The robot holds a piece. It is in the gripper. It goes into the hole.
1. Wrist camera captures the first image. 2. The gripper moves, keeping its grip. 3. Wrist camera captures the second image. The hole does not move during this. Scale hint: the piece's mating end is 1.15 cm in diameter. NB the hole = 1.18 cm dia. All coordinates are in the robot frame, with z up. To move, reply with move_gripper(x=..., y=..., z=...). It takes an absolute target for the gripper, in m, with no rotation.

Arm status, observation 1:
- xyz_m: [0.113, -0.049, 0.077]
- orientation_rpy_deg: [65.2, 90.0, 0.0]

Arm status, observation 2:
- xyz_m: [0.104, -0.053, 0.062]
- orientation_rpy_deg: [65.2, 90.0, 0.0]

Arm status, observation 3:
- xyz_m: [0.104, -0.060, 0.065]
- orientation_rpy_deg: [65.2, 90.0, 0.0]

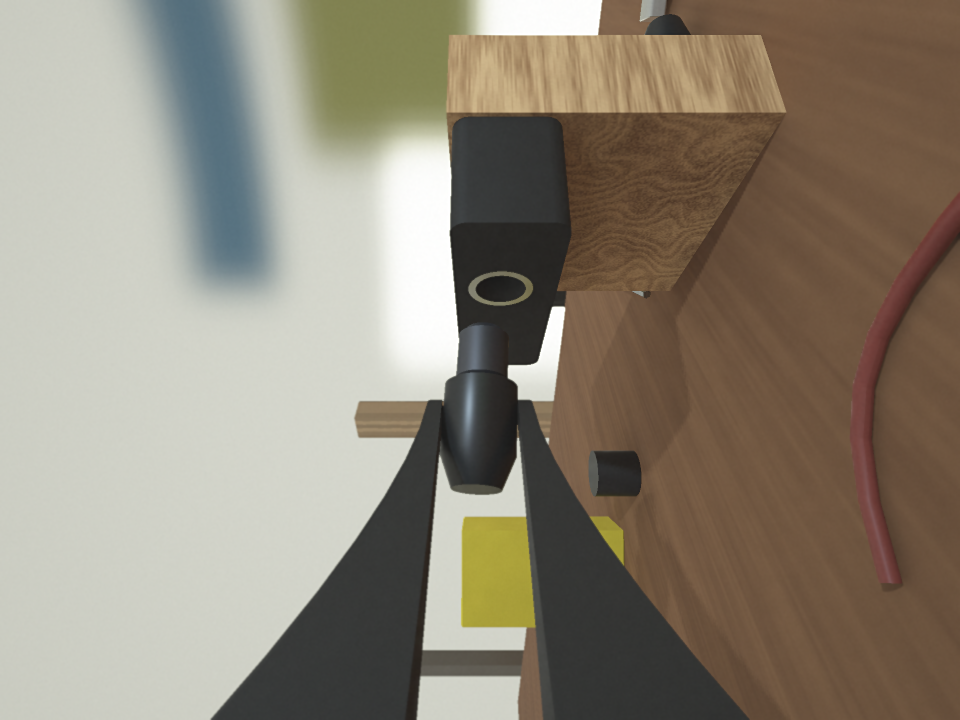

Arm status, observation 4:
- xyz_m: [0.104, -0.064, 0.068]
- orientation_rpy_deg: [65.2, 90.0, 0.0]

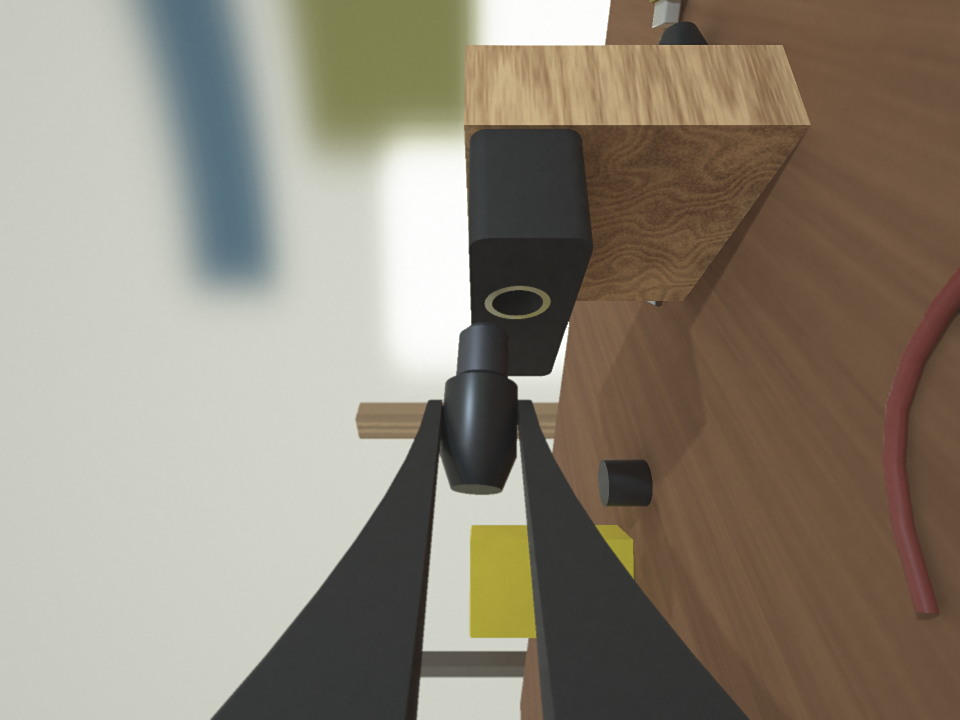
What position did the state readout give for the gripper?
[0.104, -0.064, 0.068]
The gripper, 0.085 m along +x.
move_gripper(x=0.189, y=-0.064, z=0.068)
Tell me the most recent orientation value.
[65.2, 90.0, 0.0]
